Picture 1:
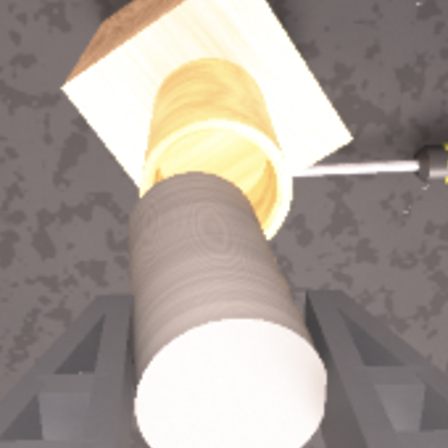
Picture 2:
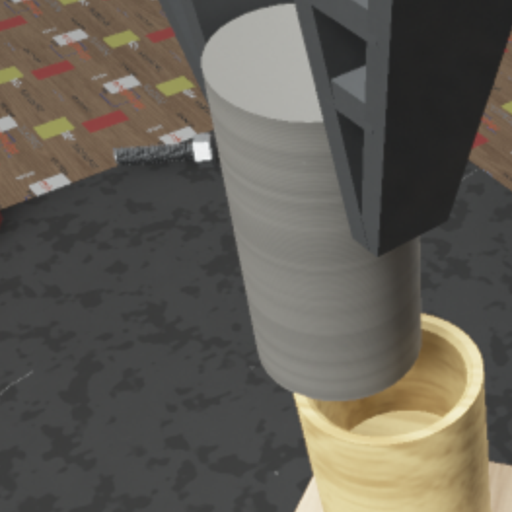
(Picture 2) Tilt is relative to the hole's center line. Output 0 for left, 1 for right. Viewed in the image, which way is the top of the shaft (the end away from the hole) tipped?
1

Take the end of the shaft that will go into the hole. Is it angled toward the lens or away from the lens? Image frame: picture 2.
Away from the lens

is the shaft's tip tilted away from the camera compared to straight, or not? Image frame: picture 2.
yes

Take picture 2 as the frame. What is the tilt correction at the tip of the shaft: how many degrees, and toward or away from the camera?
4.9° toward the camera

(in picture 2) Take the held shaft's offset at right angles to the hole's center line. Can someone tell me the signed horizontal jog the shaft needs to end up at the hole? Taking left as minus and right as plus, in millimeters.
+6.6 mm

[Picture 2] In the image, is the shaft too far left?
Yes

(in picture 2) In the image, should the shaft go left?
No
